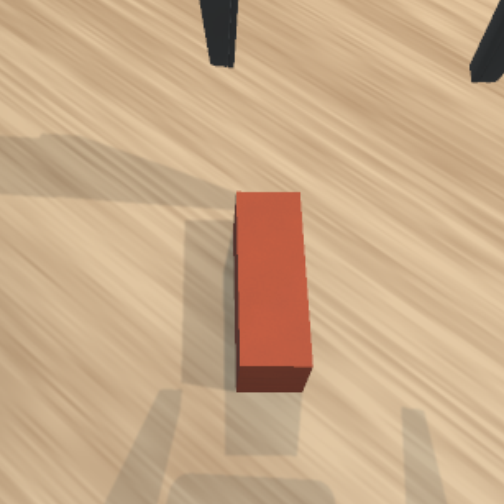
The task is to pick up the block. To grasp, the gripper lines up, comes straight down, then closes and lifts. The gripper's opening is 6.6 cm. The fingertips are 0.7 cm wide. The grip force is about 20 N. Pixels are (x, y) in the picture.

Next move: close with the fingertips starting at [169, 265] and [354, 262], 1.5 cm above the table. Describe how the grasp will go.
It's held firmly, and lifts cleanly.
